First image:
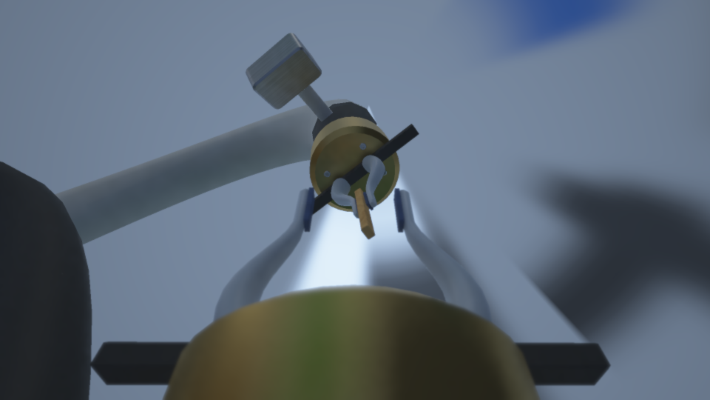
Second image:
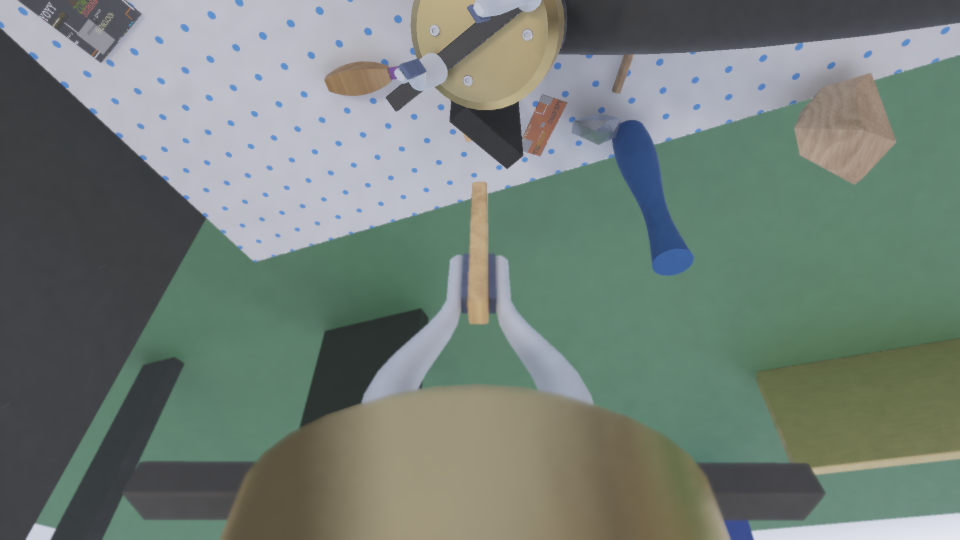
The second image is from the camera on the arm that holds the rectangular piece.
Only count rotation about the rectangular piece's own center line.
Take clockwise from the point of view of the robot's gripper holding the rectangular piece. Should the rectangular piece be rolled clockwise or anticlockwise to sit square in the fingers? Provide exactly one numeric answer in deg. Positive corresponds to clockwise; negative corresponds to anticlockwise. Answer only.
+2.8

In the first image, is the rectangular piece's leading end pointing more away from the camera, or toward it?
Toward

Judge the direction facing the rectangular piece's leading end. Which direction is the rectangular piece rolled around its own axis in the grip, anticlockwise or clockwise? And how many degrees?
Clockwise, 2.8°
